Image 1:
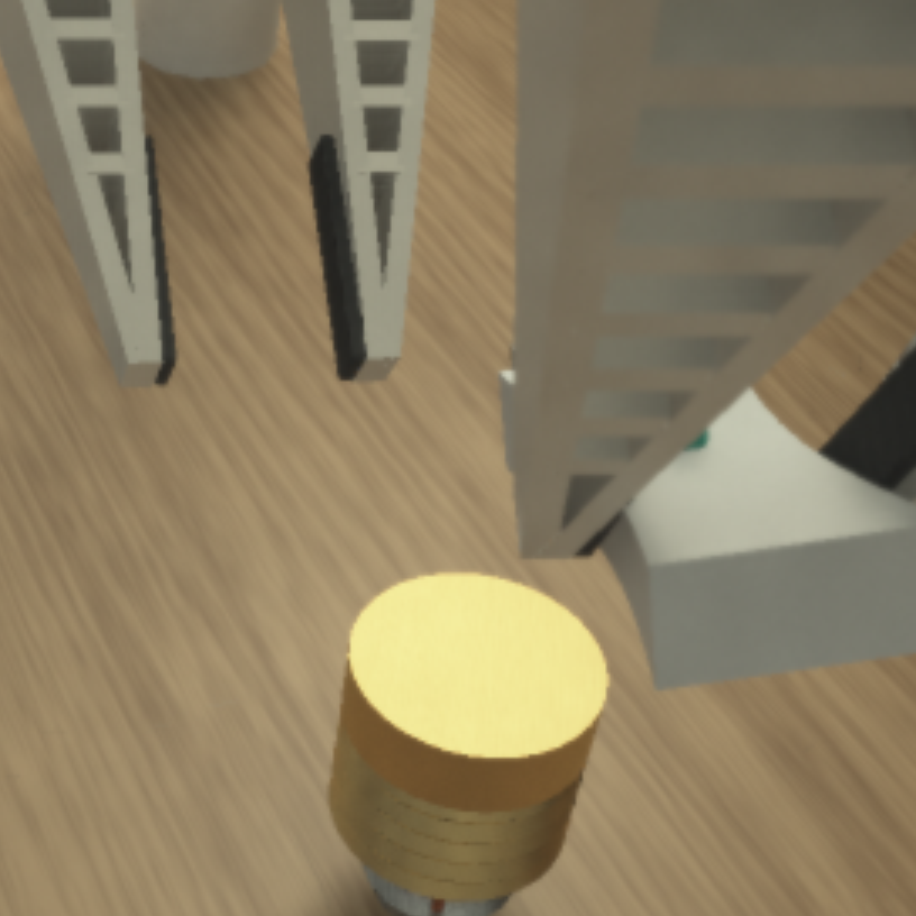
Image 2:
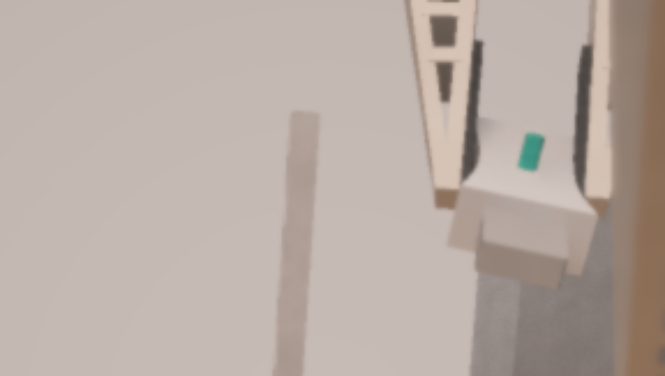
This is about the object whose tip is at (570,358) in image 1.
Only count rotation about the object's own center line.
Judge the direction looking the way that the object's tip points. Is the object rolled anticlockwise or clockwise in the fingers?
anticlockwise

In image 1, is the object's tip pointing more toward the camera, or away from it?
away

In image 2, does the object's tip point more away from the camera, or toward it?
toward
